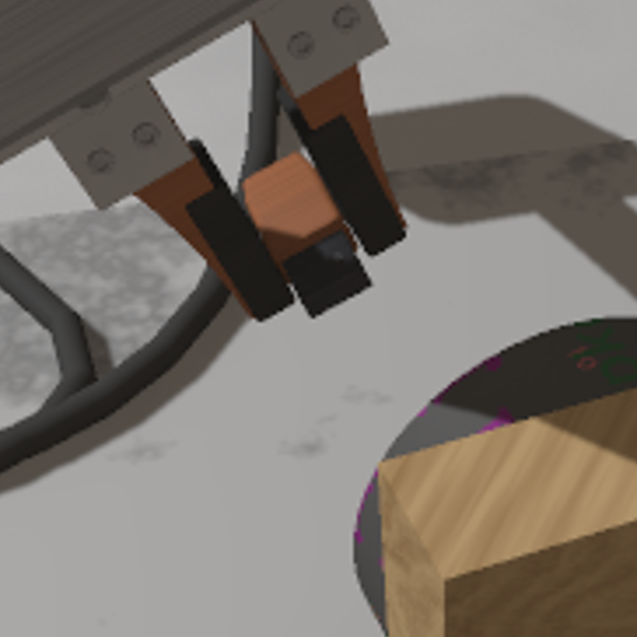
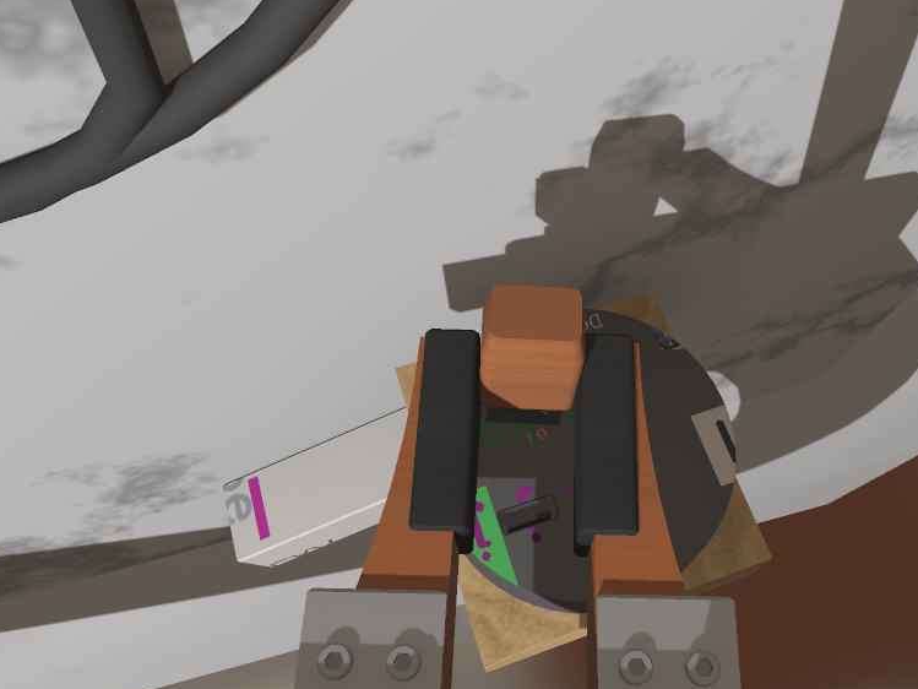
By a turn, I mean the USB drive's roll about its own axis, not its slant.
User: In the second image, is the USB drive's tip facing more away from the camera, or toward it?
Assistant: away
